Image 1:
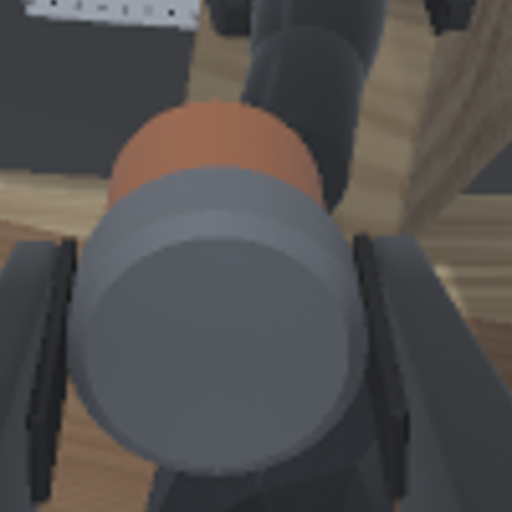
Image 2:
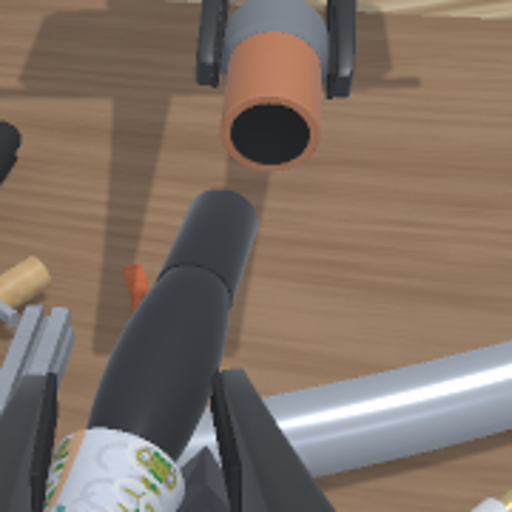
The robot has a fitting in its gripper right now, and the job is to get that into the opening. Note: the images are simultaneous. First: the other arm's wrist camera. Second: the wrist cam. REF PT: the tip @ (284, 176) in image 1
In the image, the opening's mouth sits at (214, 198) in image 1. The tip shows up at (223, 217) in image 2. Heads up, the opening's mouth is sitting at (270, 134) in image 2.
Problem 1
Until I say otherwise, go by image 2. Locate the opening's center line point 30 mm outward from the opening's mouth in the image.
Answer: (260, 258)
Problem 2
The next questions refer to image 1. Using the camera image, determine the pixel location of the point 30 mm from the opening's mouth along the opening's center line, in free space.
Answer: (213, 91)
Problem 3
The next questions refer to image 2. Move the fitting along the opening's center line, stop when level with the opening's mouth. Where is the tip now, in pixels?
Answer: (231, 150)
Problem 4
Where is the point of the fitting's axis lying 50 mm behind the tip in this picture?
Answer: (139, 427)
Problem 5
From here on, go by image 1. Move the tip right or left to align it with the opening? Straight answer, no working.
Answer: Left
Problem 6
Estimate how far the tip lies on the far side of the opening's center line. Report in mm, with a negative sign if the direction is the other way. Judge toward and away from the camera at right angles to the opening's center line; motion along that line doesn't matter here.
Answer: 4.8
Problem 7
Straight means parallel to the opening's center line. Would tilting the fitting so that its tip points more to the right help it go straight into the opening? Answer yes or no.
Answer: yes
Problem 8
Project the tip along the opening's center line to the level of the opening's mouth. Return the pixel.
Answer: (292, 245)
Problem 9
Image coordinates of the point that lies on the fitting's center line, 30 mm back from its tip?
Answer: (313, 41)
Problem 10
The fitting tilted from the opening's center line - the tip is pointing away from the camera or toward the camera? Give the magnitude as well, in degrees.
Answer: Away, 8°
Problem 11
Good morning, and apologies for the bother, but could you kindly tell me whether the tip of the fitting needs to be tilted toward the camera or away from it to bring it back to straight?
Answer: Toward
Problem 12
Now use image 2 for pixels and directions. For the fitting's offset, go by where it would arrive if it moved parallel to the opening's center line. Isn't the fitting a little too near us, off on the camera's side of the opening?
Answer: No
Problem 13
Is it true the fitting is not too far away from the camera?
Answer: No
